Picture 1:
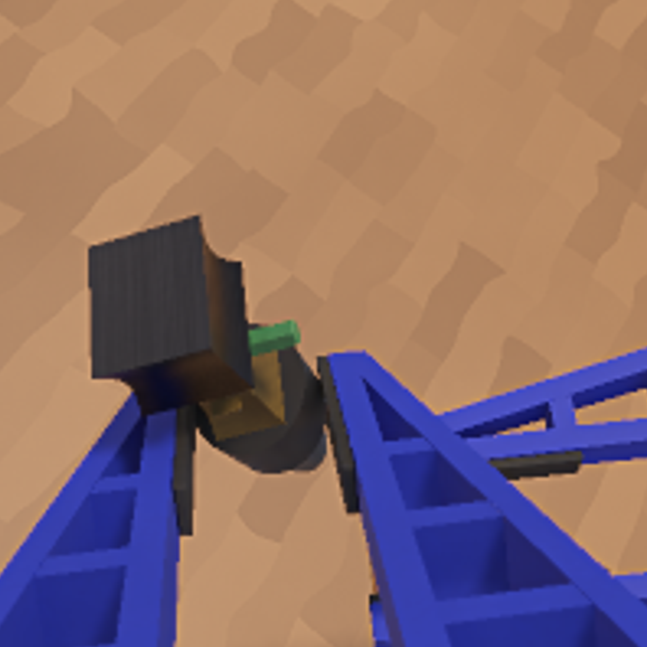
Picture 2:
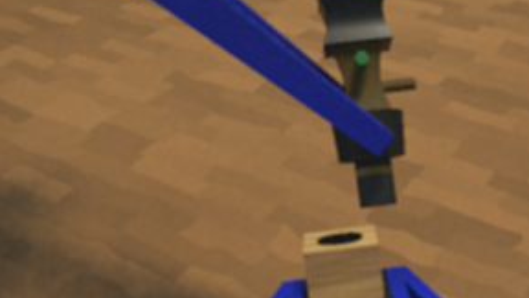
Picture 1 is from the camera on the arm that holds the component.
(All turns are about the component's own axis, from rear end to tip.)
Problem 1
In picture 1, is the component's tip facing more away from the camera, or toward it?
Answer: away
